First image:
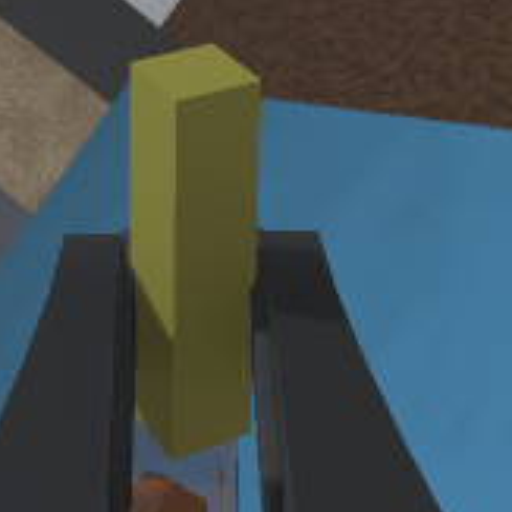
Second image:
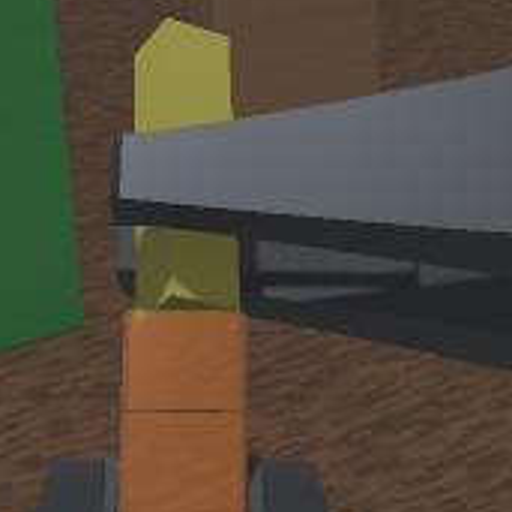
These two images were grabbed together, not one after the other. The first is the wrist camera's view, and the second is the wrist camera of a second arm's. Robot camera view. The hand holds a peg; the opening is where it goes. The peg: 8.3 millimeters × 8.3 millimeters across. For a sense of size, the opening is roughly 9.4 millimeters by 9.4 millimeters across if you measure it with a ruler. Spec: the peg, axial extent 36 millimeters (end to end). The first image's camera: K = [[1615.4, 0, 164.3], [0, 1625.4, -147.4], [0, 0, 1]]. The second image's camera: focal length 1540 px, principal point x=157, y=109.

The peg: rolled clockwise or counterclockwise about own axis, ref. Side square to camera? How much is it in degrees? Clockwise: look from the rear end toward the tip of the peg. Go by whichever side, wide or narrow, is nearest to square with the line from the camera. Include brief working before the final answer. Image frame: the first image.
Across its tip, its midline runs from x=150, y=434 to x=227, y=407
Square to the camera, that would run from x=145, y=420 to x=234, y=422
So it's rolled about 30° counterclockwise
=> Counterclockwise, 30 degrees
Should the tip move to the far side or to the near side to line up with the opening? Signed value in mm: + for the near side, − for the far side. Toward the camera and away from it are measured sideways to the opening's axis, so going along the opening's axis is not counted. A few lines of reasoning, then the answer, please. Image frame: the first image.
The first image: tip at x=189, y=421, opening at x=171, y=443
The second image: tip at x=187, y=318, opening at x=186, y=333
Let g be the gap along the axis, d the offset away from the first image's camera, and s the offset to the right in the first image
s ≈ 1.8 mm
In the first image it looks 1.9 mm out along the axis: 0.76 g + 0.65 d = 1.9
In the second image it looks 0.1 mm across the axis (right is positive): -1.0 d = 0.1
Solving: g = 2.6 mm, d = -0.1 mm
=> -0.1
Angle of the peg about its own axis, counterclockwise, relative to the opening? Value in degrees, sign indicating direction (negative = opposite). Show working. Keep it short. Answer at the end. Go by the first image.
Across its tip, its midline runs from x=150, y=434 to x=227, y=407
Matched to the opening, that would run from x=145, y=420 to x=234, y=421
So it's rolled about 29° counterclockwise
=> 29
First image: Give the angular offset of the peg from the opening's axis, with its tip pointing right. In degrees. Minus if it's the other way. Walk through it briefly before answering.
Tip at x=189, y=421
30 mm back along its center line: x=194, y=131
If it were straight, that would be at x=184, y=138
The difference has a component of 10.0 px right
At about 11.49 px/mm, that's 10.0 / 11.49 = 0.9 mm
Its rear end leans asin(0.9 / 30) = 2° that way, so its tip points left
=> -2
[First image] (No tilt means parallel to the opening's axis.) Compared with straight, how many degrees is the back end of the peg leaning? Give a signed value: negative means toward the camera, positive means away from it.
+2°
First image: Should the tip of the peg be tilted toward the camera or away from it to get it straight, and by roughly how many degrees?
Away from the camera, 2°
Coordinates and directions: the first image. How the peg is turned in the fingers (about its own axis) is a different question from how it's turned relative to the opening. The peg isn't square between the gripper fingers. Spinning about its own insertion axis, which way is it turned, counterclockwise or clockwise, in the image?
counterclockwise
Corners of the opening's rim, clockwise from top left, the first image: x=122, y=409, x=219, y=408, x=222, y=478, x=119, y=479
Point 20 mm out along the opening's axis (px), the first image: x=166, y=261
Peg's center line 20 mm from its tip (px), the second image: x=183, y=158
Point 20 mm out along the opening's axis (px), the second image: x=189, y=167
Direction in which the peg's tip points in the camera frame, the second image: [0.01, 0.83, -0.56]
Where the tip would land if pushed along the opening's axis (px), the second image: x=187, y=340
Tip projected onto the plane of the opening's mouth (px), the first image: x=190, y=443
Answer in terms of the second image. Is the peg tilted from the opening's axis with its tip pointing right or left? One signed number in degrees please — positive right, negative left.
2
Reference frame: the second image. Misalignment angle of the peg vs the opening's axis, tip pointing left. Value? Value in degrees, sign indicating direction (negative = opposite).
-2
